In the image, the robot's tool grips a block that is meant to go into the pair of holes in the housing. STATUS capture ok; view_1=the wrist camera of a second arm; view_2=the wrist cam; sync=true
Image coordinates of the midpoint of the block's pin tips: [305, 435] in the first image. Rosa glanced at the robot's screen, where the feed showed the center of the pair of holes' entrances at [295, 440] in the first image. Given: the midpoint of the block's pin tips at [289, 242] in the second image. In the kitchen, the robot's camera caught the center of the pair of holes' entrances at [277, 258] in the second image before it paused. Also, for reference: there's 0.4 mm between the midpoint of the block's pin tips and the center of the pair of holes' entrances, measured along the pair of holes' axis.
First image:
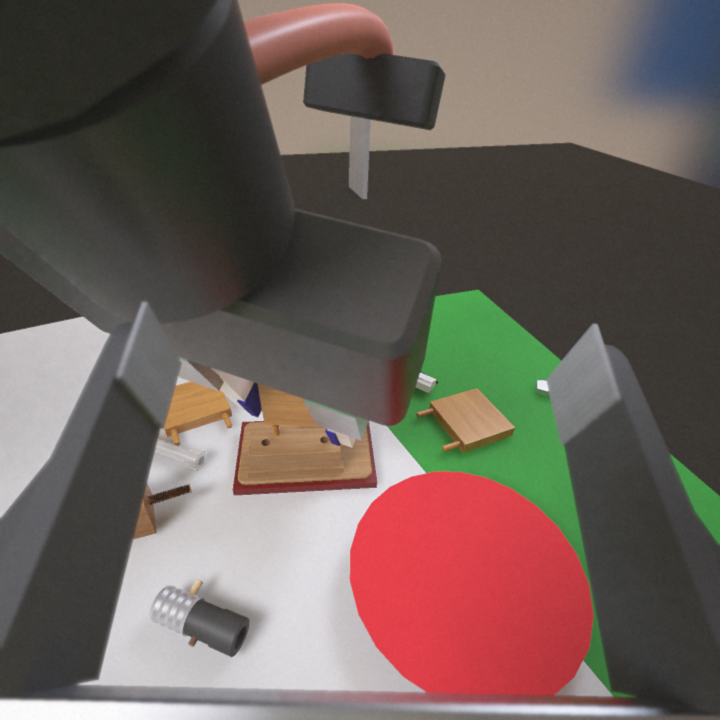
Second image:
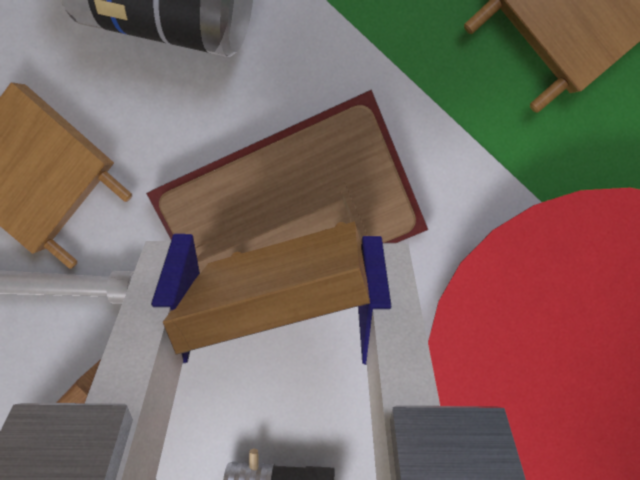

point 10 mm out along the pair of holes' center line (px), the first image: [294, 430]
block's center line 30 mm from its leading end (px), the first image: [302, 403]
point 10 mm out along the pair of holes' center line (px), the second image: [273, 268]
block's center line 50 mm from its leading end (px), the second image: [269, 299]
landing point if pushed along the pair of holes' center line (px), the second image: [289, 242]
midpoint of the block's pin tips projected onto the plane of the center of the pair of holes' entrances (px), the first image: [305, 435]

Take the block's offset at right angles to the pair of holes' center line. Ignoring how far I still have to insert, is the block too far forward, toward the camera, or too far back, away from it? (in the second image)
It's too far forward.

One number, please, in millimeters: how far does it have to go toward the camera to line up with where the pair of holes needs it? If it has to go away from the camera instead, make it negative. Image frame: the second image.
-6.7 mm

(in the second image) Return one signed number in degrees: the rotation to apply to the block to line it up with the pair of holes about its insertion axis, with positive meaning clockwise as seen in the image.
-7

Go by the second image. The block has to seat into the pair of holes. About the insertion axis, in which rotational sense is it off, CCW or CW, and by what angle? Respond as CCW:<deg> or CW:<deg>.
CW:7

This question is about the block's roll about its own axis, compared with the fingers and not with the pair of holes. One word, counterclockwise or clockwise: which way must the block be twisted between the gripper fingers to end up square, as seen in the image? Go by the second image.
clockwise

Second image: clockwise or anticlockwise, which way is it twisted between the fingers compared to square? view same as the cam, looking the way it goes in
anticlockwise

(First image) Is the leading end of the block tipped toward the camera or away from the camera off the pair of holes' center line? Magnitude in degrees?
0 deg

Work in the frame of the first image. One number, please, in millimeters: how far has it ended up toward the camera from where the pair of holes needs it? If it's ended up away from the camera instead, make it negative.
-3.1 mm

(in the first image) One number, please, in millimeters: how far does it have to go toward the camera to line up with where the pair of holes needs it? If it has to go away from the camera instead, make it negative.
+3.1 mm
